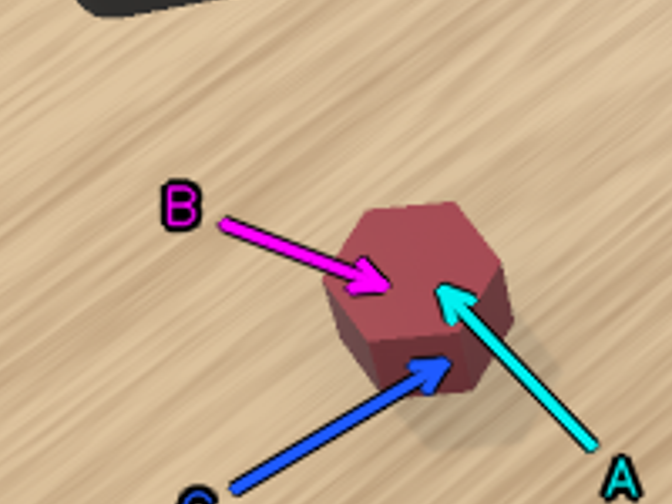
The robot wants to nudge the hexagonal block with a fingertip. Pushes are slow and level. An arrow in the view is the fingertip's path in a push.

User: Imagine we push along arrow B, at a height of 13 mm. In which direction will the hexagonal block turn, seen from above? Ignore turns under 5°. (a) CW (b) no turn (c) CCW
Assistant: b

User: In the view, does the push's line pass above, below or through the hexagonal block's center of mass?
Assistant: Through it

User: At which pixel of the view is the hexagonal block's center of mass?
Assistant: (419, 300)

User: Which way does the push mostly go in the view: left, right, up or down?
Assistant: right

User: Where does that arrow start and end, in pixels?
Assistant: From (224, 224) to (381, 285)
